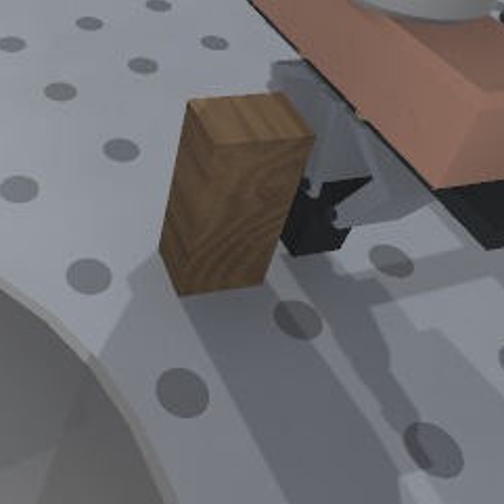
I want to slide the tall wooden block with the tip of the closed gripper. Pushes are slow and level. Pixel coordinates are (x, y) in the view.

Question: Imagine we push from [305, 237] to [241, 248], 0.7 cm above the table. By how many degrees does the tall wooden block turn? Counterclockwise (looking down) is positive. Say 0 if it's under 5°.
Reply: 0
